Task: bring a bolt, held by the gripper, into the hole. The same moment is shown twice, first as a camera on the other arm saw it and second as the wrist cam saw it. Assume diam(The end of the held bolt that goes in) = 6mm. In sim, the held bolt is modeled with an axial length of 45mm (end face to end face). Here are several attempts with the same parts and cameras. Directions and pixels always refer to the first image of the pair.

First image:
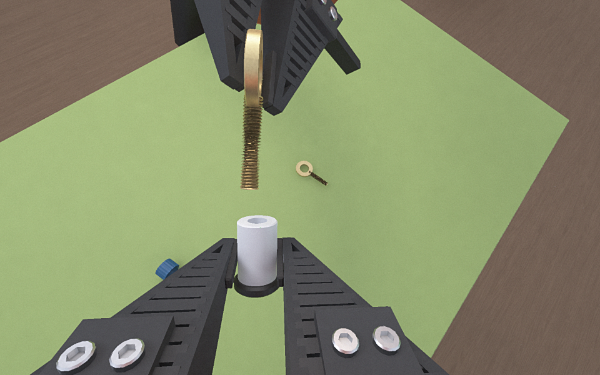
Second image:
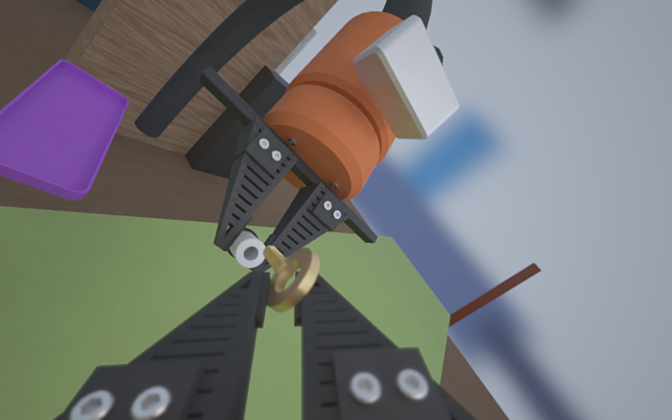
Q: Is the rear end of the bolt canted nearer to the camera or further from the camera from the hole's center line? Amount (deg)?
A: 2 degrees further

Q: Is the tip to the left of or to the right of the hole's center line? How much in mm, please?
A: 2.5 mm left

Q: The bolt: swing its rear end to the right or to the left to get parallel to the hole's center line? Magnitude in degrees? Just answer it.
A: 3 degrees left

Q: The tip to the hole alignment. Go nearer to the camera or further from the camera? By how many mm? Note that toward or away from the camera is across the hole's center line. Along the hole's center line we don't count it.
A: 5.6 mm further

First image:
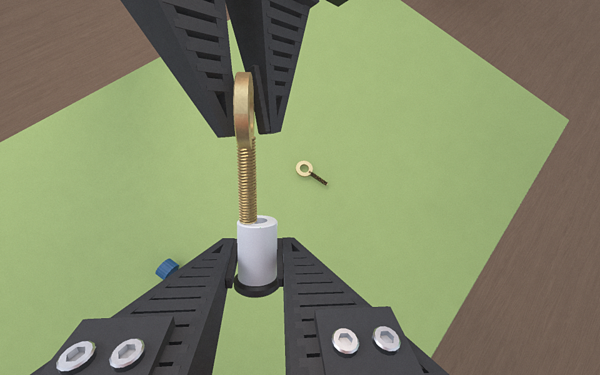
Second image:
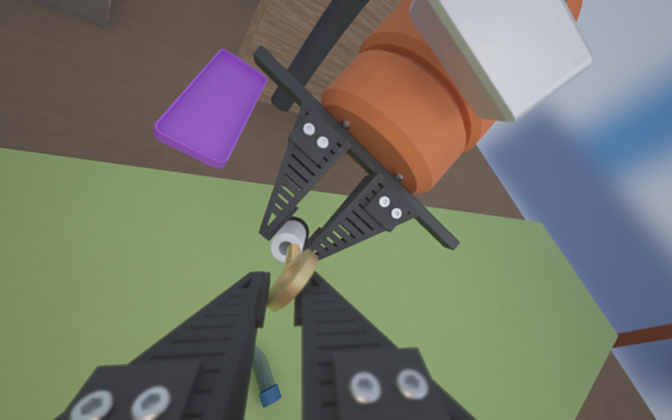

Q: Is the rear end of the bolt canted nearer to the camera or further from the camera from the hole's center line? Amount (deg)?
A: 9 degrees nearer

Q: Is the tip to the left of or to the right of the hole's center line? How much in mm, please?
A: 3.0 mm left

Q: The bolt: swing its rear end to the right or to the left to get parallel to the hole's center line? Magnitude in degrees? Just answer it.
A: 1 degree right

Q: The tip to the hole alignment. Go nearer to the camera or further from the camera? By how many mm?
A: 1.8 mm further

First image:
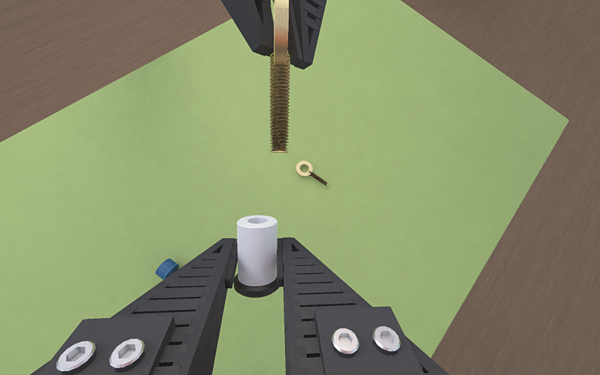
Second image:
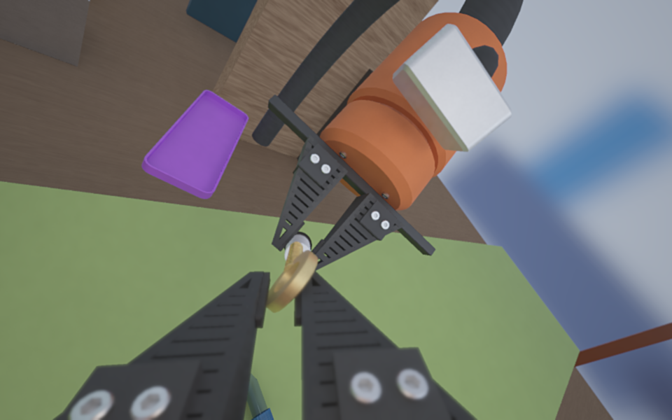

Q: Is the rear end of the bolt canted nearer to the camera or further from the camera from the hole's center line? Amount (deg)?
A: 3 degrees further

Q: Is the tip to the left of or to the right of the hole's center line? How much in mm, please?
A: 6.8 mm right

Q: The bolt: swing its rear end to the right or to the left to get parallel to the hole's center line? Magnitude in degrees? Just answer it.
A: 0 degrees

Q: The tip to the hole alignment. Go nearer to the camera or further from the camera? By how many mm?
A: 7.5 mm further

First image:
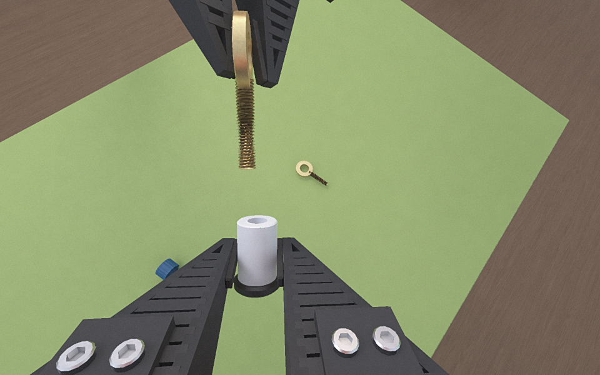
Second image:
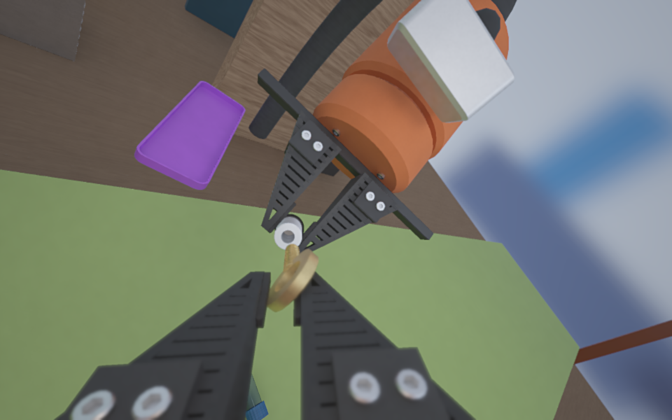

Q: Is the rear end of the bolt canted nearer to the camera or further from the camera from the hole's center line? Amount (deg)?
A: 1 degree nearer

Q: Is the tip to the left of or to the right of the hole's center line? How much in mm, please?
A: 3.2 mm left

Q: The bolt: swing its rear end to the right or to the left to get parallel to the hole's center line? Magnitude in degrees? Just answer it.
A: 1 degree right

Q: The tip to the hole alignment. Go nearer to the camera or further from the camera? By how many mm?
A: 0.1 mm further
